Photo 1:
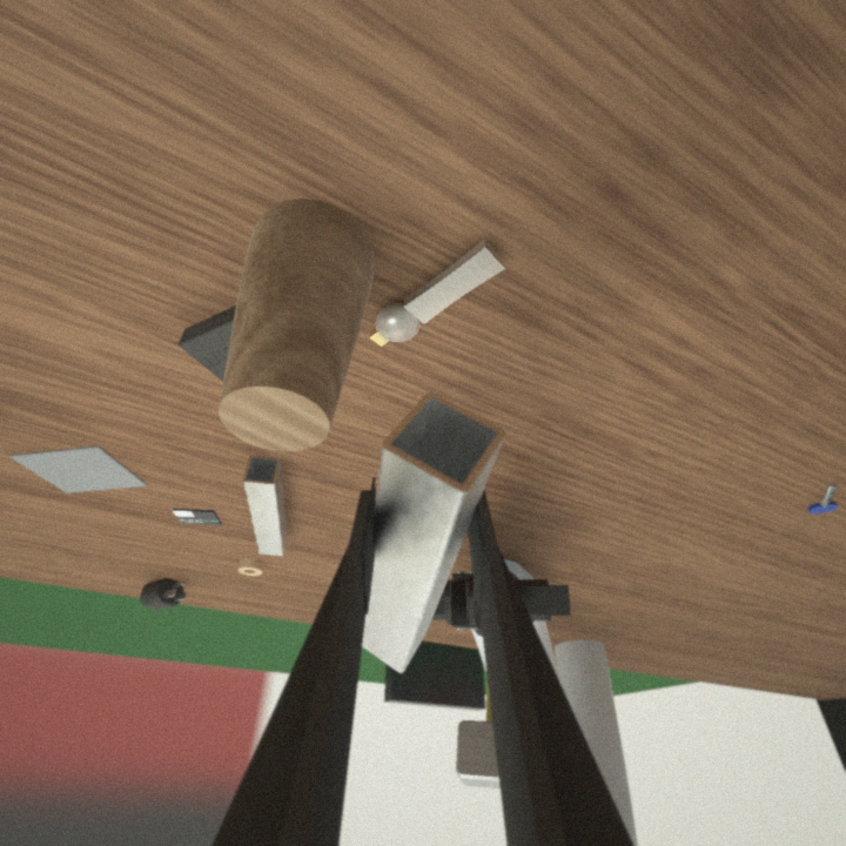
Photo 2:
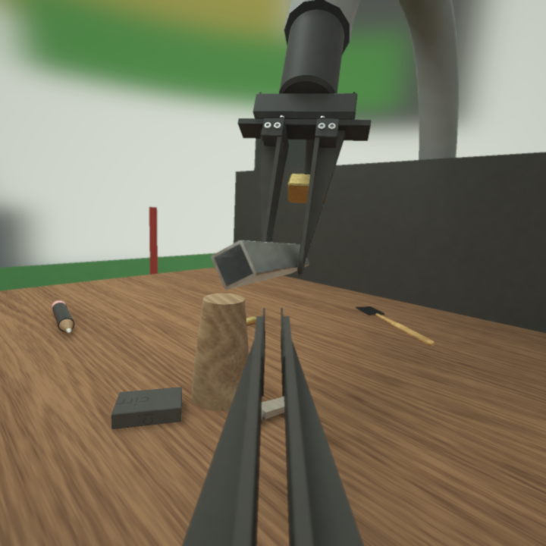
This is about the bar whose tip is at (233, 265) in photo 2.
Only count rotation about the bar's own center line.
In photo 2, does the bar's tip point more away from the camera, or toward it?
Toward
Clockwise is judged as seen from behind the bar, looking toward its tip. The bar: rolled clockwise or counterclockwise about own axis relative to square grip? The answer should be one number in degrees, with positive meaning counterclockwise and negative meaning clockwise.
-31
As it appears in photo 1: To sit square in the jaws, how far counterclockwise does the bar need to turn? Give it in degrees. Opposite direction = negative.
31
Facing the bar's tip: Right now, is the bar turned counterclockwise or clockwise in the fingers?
Counterclockwise
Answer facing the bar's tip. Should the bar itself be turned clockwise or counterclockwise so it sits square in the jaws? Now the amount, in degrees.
Clockwise, 31°
